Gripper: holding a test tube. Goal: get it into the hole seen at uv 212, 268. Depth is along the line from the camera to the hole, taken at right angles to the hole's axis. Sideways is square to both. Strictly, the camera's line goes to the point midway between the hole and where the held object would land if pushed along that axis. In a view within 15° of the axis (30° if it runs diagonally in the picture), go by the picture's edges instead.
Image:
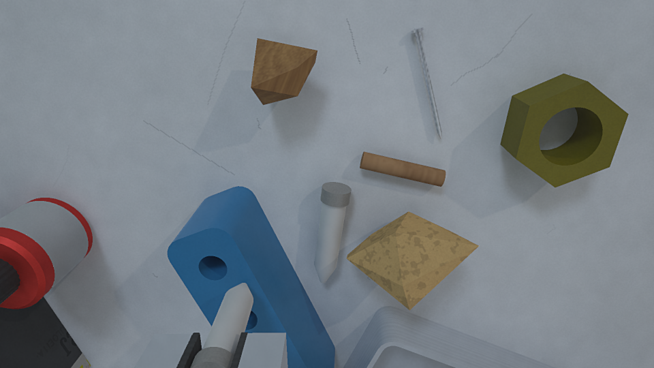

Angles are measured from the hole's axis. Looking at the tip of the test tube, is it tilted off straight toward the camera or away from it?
Away
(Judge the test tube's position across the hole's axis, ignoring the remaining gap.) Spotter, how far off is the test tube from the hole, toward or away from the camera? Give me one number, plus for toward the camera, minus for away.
-1.0 mm
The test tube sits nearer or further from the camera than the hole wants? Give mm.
Further, 1.0 mm.
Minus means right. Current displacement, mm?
-14.7 mm
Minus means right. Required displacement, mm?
14.7 mm
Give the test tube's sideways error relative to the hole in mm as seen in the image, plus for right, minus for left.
+14.7 mm
